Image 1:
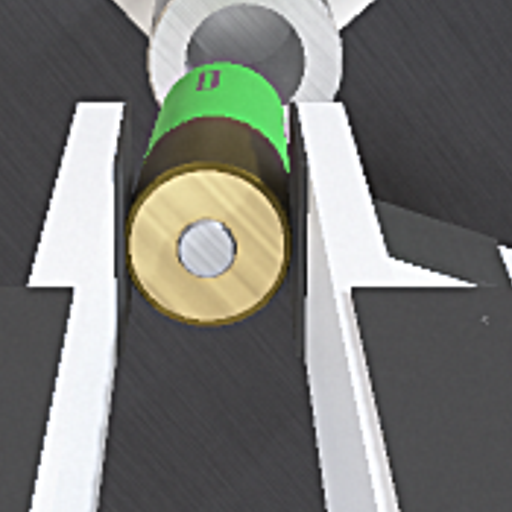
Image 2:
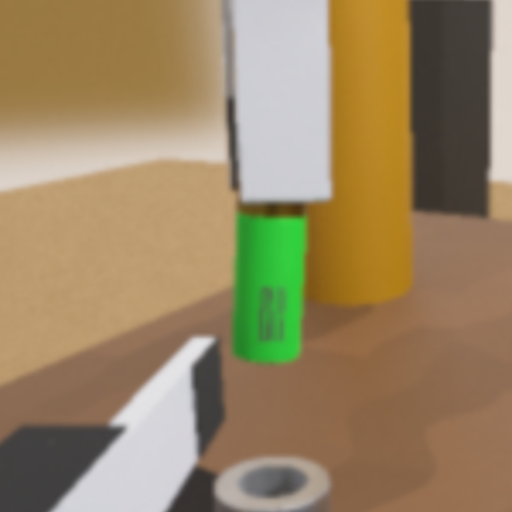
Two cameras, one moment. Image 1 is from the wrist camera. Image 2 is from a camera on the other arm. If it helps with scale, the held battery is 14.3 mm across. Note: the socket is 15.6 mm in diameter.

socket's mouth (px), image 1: (245, 62)
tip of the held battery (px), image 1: (222, 124)
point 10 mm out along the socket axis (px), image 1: (247, 82)
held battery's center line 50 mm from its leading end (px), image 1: (207, 246)
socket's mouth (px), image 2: (272, 481)
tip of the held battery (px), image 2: (265, 355)
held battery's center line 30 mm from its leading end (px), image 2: (271, 214)
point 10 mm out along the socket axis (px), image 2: (271, 439)
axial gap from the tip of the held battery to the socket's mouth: 28.4 mm
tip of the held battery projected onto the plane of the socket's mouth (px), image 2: (270, 474)
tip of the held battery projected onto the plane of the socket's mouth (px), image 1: (219, 62)

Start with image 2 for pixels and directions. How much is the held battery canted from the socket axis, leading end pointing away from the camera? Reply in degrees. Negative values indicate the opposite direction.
-3

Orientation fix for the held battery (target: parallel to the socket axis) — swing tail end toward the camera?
yes

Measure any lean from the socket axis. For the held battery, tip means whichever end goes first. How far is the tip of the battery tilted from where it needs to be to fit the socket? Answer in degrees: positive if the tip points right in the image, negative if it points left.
-4°

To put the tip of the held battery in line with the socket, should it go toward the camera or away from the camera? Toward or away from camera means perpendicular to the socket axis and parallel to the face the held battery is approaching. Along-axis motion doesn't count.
toward
